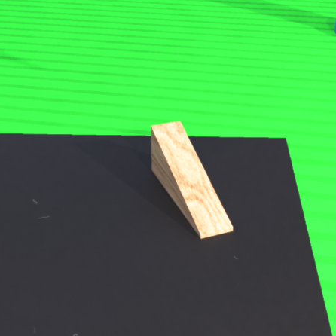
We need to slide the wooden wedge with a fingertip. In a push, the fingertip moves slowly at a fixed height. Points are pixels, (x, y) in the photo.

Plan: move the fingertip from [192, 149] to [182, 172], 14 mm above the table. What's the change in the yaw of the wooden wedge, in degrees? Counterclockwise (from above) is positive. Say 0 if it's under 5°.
24
